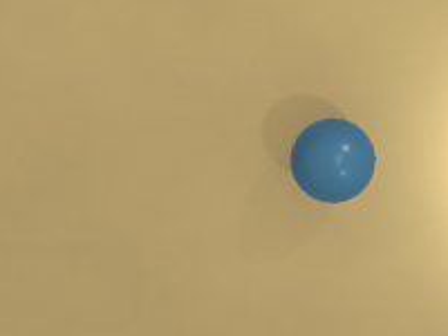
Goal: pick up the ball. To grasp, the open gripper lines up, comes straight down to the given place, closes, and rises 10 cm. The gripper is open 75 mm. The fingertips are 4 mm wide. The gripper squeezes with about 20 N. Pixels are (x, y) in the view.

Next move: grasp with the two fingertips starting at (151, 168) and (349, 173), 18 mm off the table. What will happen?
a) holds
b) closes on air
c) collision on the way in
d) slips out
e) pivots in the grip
c
